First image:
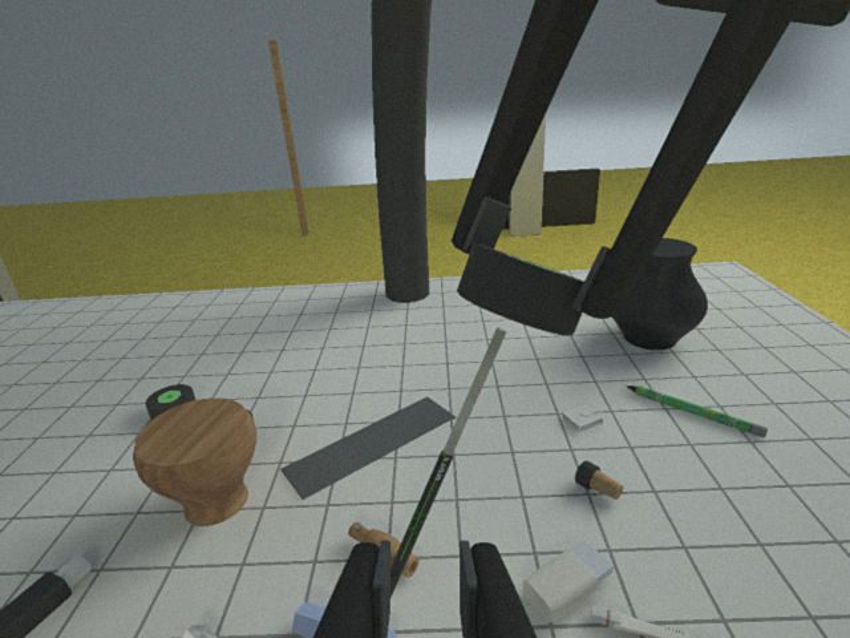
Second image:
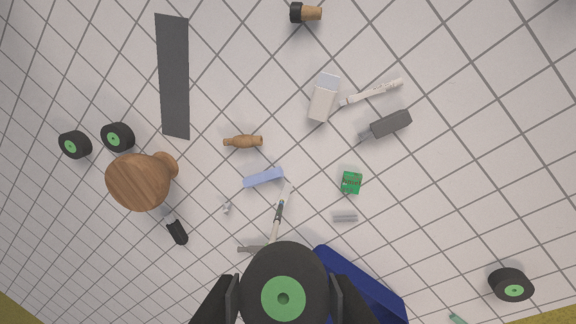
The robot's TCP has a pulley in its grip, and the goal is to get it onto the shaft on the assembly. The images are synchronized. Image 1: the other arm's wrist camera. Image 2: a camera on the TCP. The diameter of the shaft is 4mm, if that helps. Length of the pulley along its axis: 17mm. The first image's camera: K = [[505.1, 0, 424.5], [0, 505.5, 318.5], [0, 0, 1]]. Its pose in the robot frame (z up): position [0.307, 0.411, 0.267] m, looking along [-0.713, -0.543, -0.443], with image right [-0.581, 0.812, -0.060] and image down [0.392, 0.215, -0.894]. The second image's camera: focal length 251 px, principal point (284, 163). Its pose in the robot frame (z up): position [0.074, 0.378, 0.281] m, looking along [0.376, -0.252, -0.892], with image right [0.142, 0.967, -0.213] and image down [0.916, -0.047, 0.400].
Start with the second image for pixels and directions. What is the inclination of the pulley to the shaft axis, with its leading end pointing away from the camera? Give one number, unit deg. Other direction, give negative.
1
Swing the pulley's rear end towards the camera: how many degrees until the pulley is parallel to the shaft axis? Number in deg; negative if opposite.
-1
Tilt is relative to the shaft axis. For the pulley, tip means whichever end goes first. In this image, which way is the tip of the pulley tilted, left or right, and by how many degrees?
Right, 4 degrees
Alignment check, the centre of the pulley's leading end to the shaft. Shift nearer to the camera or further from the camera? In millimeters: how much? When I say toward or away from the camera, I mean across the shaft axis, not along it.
nearer, 13 mm
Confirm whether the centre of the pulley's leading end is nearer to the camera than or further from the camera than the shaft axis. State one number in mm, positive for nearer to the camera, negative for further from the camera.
-13
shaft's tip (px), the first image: (502, 329)
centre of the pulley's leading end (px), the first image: (513, 312)
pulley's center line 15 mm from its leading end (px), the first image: (530, 268)
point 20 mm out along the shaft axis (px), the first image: (524, 277)
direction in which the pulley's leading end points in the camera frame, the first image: [-0.32, 0.93, 0.19]
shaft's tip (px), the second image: (271, 245)
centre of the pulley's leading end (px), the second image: (286, 281)
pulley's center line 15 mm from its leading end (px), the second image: (283, 296)
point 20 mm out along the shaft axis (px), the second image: (267, 259)
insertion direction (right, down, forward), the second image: [0.03, 0.01, 1.00]
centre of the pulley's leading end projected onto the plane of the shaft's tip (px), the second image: (286, 272)
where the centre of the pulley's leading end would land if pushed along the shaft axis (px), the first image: (501, 340)
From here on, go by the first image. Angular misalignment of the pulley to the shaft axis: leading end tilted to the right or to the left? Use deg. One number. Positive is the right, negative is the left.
3
